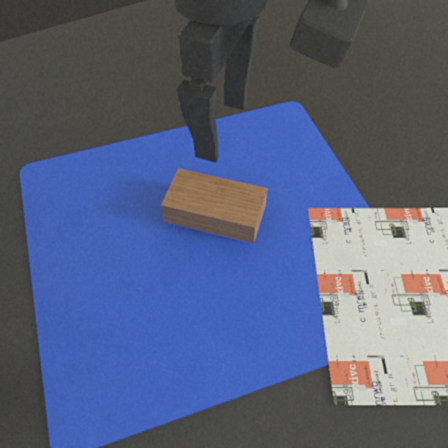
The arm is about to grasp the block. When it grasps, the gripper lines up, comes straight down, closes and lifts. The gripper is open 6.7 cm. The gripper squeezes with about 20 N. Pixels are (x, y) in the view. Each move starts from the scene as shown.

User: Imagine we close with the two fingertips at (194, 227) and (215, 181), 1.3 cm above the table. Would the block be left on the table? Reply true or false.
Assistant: false

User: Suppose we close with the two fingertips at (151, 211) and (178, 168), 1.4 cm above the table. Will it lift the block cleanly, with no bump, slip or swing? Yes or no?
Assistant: No

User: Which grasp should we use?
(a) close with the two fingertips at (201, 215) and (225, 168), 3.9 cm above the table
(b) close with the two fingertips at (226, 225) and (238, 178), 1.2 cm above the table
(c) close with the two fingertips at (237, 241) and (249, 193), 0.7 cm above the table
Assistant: (c)

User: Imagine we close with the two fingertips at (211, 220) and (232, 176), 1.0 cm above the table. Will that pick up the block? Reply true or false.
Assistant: false
